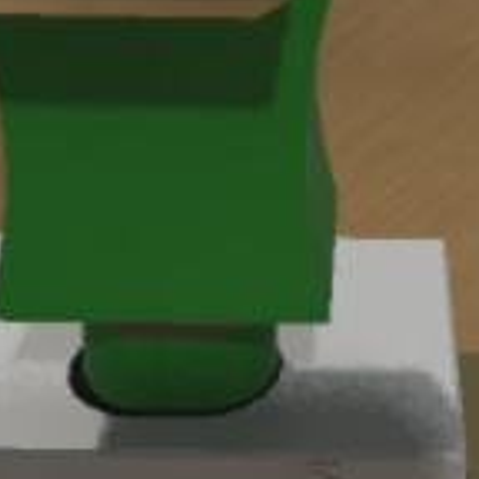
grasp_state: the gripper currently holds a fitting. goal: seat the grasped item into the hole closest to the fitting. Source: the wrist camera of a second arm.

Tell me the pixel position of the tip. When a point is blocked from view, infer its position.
(182, 367)
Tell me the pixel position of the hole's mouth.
(176, 365)
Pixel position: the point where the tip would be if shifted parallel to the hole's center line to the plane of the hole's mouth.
(182, 369)
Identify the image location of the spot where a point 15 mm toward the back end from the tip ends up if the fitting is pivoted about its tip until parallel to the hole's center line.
(176, 185)
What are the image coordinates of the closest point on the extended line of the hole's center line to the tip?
(176, 363)
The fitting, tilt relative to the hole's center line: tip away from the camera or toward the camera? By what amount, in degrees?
0°
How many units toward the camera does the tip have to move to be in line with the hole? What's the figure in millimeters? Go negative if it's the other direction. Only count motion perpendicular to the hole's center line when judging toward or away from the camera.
-0.6
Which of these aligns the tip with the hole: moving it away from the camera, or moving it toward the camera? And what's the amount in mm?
0.6 mm away
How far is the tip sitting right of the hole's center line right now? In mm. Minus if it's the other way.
+0.4
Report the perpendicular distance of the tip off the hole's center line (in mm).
0.8
